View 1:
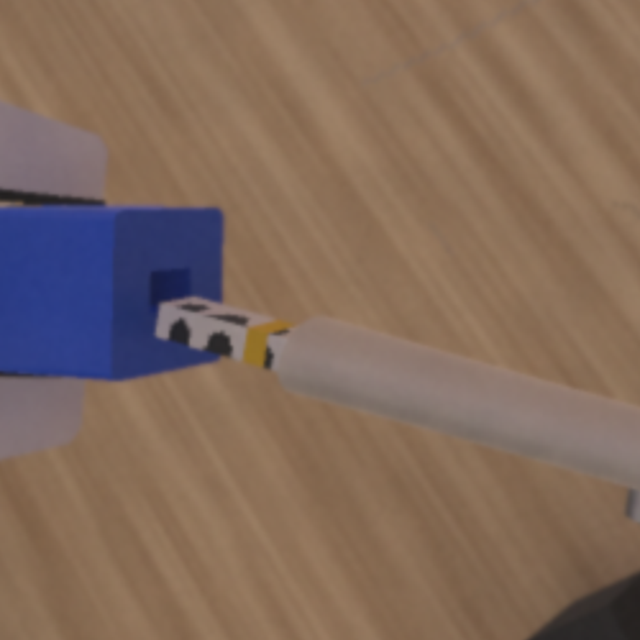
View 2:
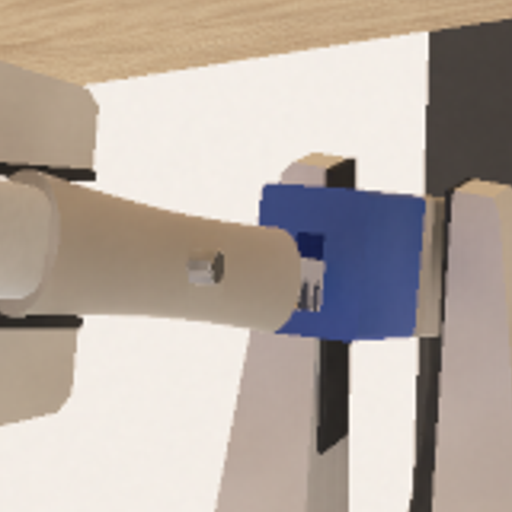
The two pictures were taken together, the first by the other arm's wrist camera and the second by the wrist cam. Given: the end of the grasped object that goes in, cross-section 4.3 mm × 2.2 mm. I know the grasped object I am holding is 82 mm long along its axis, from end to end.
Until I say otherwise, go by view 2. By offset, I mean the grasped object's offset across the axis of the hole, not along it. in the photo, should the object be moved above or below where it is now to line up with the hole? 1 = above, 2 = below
1
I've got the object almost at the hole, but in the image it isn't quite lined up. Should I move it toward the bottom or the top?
top
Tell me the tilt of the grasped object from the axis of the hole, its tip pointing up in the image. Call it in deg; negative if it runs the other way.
-3
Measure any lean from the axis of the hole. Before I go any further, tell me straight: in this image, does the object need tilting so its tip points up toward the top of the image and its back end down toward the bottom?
Yes
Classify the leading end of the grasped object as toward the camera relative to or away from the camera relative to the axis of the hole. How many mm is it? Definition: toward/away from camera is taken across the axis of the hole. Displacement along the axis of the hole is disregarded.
toward, 1.4 mm
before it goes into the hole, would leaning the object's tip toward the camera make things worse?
no
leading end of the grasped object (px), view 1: (174,315)
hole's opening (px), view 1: (170,289)
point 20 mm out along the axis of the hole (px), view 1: (430,302)
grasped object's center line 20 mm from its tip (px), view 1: (444,392)
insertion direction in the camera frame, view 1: [-0.88, 0.03, 0.47]
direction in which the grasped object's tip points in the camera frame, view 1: [-0.89, -0.17, 0.42]
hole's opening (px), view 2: (308,260)
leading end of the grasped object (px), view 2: (311,285)
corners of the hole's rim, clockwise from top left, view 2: (297,231), (324,234), (319,289), (291,287)
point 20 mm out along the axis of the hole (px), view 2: (184,257)
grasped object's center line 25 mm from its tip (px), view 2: (208,270)
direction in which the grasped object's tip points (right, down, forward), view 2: [0.22, 0.25, 0.94]
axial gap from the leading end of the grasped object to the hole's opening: 1.8 mm
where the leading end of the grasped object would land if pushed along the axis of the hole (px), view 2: (320,285)
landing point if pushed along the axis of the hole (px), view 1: (152,314)
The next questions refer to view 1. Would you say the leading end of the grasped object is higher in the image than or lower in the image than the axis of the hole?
lower
